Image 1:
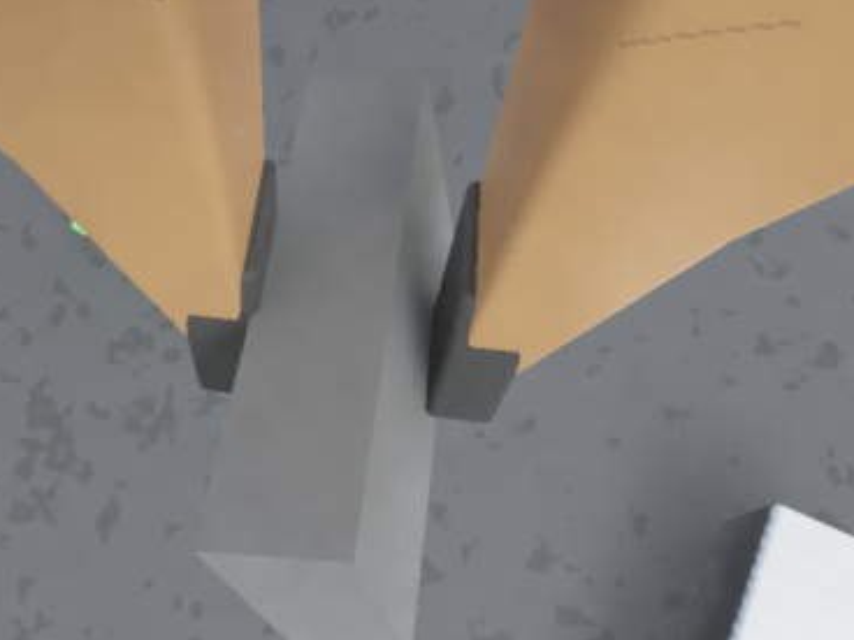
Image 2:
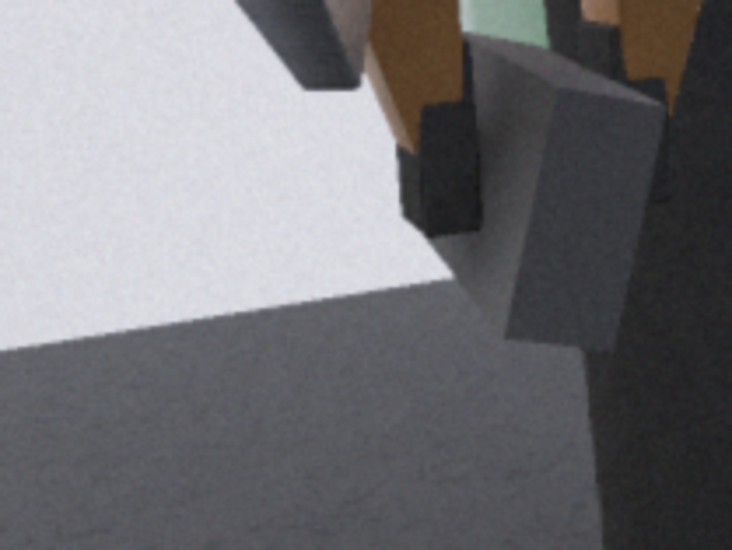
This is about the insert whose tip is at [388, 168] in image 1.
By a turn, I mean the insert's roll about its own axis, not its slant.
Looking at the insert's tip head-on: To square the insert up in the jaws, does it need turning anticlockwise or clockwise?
Anticlockwise
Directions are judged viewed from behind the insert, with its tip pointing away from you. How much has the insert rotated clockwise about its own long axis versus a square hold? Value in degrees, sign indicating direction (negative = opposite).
-16.0
